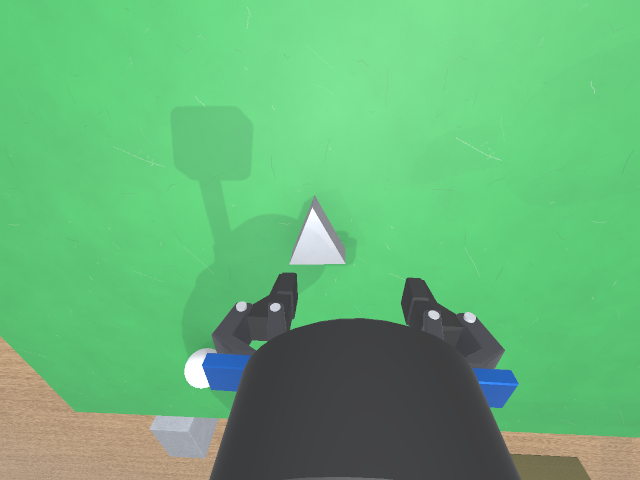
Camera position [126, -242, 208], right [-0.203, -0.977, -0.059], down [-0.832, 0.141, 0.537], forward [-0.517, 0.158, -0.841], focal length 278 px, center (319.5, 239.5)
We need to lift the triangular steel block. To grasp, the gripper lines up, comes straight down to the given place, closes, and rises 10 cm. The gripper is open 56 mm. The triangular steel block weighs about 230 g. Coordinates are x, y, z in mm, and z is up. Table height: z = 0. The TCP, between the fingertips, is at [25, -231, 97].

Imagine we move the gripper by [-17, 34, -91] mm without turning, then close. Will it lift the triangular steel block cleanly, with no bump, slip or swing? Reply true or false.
true

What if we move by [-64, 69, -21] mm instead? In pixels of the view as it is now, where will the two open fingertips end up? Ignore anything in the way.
[234, 340] and [307, 344]

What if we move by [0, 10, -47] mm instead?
[291, 241] and [373, 244]

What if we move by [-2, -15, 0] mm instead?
[325, 286] and [432, 291]

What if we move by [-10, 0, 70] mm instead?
[278, 446] and [445, 458]
